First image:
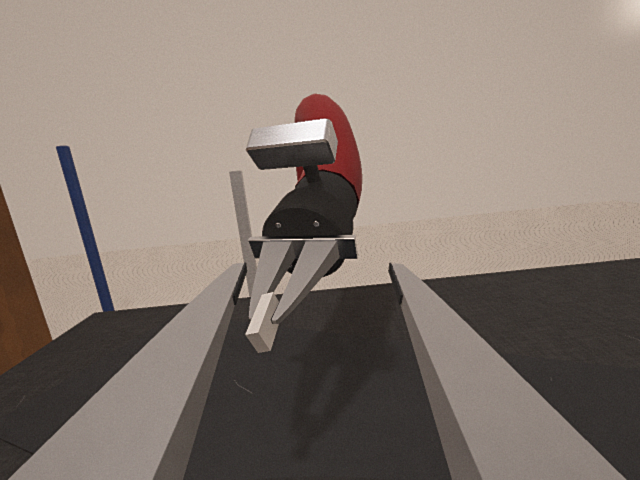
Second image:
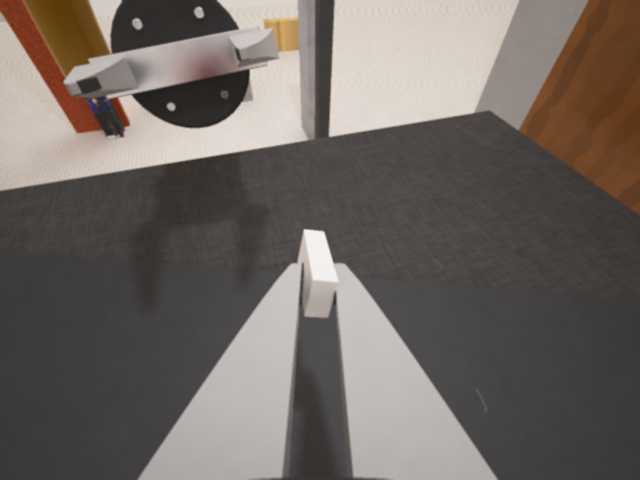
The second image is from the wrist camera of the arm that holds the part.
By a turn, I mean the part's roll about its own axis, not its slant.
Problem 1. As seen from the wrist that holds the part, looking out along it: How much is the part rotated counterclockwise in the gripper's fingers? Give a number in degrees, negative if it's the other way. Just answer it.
-11
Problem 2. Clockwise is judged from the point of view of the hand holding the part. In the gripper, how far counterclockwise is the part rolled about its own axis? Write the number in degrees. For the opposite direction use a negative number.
-11
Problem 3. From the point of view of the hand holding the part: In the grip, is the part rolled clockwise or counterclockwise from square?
clockwise
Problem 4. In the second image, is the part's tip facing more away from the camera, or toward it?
away
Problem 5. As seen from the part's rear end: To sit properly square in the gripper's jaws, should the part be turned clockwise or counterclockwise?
counterclockwise
